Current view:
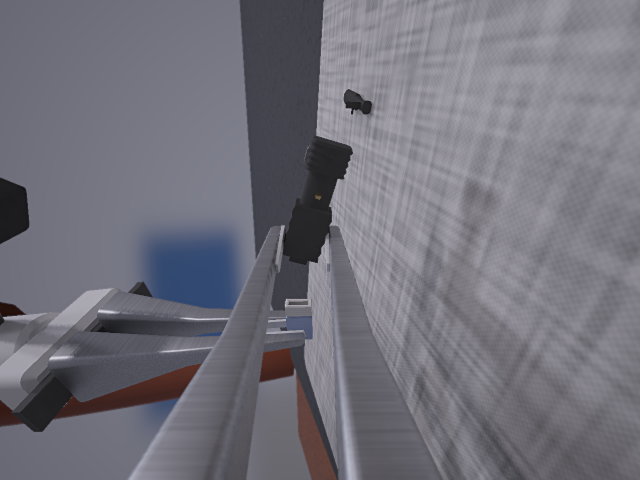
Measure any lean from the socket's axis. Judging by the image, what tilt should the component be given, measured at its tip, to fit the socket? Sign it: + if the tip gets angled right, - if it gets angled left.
17°
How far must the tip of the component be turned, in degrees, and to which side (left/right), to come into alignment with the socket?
17 degrees, right
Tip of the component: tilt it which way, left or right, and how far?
17° to the right
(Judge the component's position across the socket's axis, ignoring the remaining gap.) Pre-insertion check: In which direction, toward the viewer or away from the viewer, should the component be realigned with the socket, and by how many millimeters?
Toward the viewer, 5.7 mm
